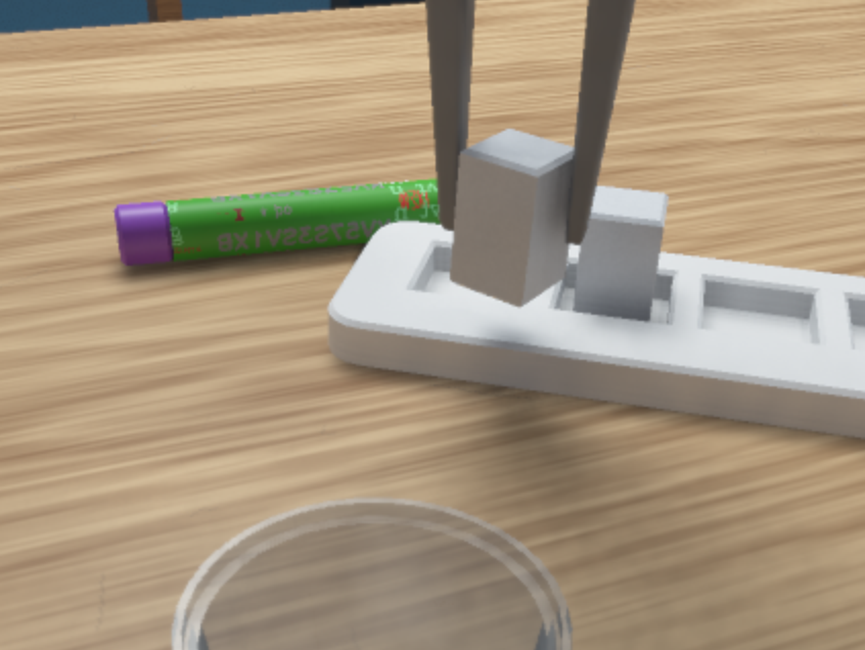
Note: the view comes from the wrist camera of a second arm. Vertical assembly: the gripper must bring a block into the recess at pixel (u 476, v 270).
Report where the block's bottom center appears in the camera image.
x=507, y=283

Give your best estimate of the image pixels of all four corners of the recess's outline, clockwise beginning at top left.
x=435, y=241, x=537, y=254, x=521, y=302, x=410, y=288

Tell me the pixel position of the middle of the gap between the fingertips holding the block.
x=512, y=232

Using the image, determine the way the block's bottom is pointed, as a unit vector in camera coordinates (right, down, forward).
[-0.07, 0.83, 0.56]

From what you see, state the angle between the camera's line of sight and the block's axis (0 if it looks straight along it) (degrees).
63.8

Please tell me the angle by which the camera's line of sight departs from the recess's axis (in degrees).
63.7

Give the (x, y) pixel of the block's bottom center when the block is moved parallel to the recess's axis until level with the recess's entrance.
x=503, y=337

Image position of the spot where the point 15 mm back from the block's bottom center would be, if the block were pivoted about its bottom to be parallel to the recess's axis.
x=513, y=204

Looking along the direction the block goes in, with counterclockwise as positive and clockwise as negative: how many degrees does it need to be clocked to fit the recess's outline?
22.0°

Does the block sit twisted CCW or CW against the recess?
It sits twisted 22.0° CW.

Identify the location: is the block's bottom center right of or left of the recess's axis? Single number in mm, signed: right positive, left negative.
+6.1

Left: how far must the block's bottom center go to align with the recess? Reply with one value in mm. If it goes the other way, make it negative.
+6.1

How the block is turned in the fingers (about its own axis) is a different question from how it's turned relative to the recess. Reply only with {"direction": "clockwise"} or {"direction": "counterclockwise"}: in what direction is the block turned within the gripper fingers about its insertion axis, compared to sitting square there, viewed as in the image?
{"direction": "clockwise"}

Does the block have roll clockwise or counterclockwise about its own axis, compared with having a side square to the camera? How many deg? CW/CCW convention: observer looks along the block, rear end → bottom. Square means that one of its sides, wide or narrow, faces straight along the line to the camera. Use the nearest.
28.8° clockwise

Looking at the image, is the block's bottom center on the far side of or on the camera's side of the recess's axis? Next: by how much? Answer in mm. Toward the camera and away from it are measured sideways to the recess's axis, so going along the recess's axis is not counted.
26.9 mm to the camera's side

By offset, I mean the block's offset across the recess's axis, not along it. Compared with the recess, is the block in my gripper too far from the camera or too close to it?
It's too close to the camera.

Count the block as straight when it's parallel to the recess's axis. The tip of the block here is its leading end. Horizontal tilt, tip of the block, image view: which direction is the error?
Left
